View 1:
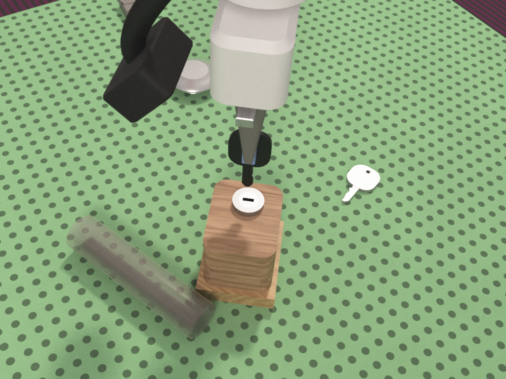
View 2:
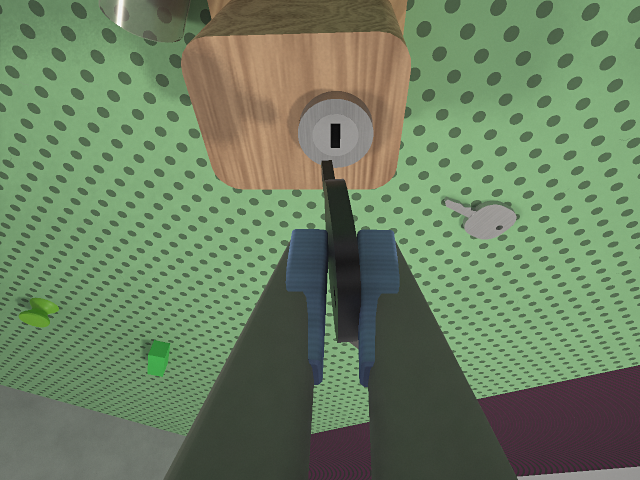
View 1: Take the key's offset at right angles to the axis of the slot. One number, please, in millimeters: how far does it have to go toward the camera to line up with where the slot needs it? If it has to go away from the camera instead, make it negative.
-1.9 mm
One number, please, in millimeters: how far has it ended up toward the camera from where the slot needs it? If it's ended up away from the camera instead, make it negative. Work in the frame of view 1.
+1.9 mm
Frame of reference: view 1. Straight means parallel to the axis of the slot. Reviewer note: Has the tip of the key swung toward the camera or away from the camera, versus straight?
The tip has swung 7° toward the camera.
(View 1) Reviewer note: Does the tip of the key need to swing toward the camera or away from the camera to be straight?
The tip needs to swing 7° away from the camera.
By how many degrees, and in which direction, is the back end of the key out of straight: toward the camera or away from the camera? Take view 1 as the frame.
7°, away from the camera
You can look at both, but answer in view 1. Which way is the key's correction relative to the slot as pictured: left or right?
Right
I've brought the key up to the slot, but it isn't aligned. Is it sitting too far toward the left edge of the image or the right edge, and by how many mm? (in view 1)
The left edge, 1.4 mm
